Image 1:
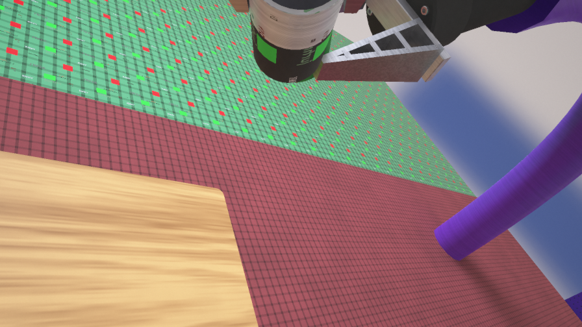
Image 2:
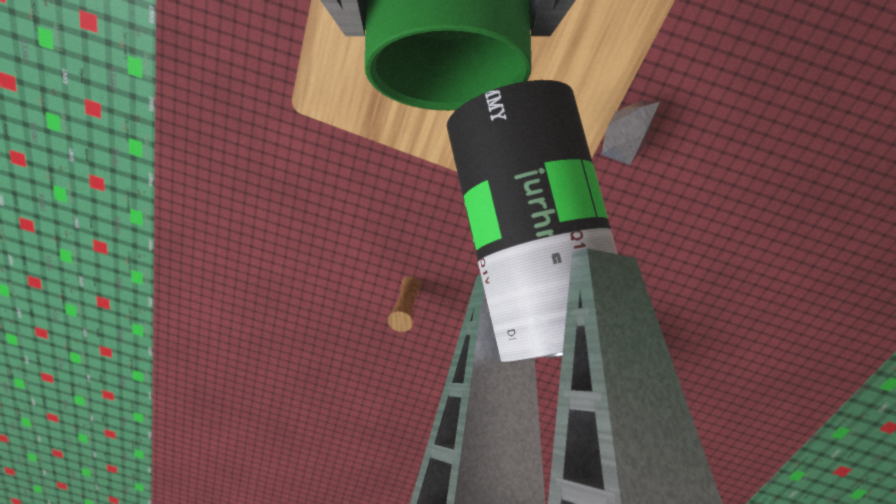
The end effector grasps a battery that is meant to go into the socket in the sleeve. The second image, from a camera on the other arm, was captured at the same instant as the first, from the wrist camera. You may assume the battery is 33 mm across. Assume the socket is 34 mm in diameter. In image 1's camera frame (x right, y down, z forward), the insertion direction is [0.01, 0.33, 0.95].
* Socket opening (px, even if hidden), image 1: [294, 21]
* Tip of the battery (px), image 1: [288, 49]
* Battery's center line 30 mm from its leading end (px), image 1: [292, 16]
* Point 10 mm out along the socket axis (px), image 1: [294, 6]
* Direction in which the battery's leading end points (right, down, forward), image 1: [-0.07, 0.12, 0.99]
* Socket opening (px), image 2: [447, 75]
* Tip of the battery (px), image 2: [508, 110]
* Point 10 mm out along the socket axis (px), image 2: [447, 114]
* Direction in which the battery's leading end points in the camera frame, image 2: [-0.22, -0.96, 0.15]
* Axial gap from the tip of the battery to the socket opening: 4 mm
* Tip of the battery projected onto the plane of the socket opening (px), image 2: [508, 98]
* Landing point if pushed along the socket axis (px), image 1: [288, 54]
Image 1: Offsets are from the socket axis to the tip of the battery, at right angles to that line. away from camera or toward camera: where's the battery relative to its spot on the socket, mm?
toward camera, 19 mm
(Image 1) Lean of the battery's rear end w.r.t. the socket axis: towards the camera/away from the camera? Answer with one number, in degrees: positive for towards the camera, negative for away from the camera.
12.0
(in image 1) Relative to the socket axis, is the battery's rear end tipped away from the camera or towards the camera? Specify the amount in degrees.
Towards, 12.0°
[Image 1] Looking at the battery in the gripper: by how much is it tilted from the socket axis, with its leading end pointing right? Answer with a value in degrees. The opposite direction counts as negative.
-4.1
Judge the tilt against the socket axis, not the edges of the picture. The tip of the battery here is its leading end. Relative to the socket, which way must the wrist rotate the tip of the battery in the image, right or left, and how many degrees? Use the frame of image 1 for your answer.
Right, 4.1 degrees
